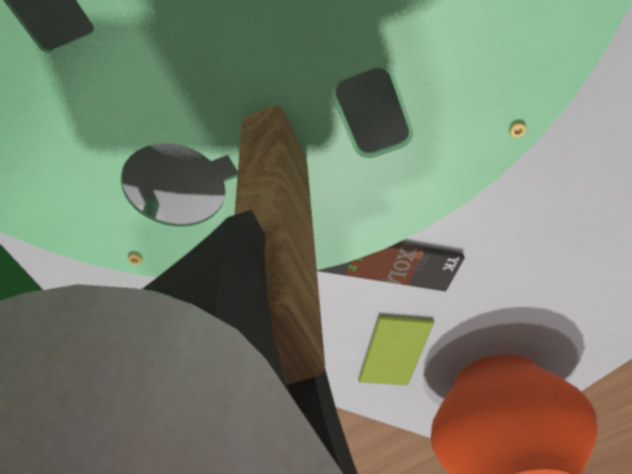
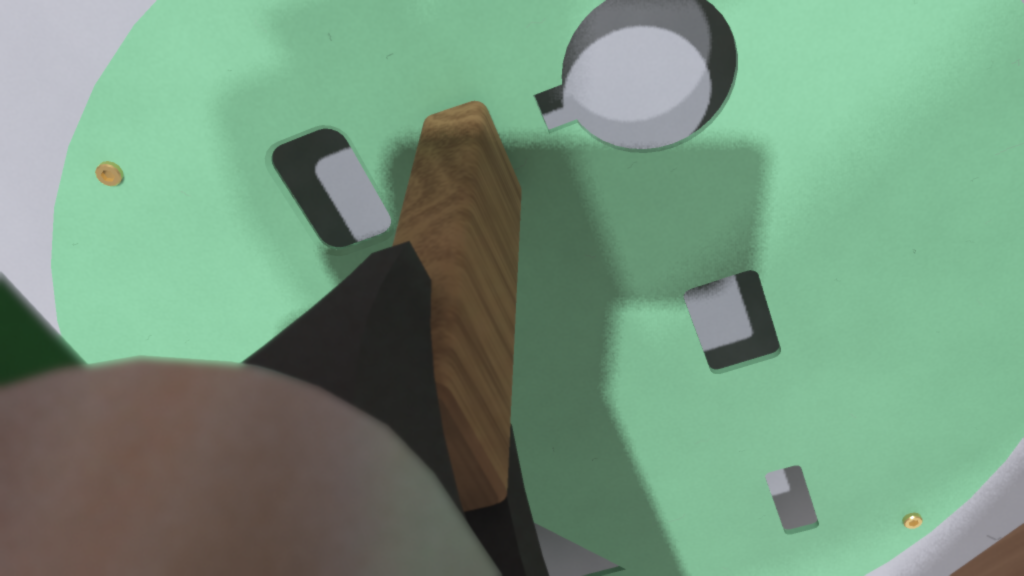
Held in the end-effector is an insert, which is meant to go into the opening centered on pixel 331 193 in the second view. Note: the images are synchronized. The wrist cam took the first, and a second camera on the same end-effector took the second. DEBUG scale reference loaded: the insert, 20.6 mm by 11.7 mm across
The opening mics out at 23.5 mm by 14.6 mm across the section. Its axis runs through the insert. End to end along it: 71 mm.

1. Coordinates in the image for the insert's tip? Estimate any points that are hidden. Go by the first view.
(275, 141)

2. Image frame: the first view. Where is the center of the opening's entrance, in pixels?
(373, 114)

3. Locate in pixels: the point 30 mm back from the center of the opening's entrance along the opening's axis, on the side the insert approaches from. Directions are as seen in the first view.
(386, 182)

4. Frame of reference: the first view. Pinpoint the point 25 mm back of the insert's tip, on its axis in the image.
(276, 196)

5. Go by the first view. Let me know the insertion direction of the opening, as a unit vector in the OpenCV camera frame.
[-0.03, -0.66, 0.75]

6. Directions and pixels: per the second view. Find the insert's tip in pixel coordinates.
(473, 156)

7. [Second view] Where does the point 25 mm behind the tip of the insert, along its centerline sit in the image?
(462, 234)

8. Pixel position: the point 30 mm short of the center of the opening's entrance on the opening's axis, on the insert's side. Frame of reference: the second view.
(301, 290)

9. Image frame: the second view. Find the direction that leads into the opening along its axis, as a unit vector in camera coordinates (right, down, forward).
[-0.01, -0.58, 0.81]

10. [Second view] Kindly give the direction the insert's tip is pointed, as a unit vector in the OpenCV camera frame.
[0.03, -0.60, 0.80]

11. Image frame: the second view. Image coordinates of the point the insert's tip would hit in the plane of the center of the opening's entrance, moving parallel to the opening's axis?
(474, 155)

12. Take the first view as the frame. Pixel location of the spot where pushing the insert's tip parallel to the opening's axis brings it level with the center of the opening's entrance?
(275, 140)

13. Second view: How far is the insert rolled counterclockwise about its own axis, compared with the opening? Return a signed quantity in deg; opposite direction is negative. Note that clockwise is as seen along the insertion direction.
-1.5

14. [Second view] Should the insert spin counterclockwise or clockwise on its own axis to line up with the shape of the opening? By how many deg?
1.5 degrees counterclockwise

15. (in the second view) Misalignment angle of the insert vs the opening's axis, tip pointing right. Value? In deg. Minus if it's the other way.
2.0

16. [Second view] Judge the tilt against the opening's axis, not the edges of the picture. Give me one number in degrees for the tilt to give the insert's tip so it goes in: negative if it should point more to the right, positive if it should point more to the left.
+2.0°

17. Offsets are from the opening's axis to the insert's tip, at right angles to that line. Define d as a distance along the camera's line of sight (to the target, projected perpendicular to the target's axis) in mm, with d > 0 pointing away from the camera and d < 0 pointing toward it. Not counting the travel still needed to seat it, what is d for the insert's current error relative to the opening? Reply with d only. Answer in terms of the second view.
-13.6

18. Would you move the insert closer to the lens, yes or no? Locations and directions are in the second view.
No

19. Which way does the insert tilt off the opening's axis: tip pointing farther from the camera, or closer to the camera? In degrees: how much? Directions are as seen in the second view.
1.7 degrees closer
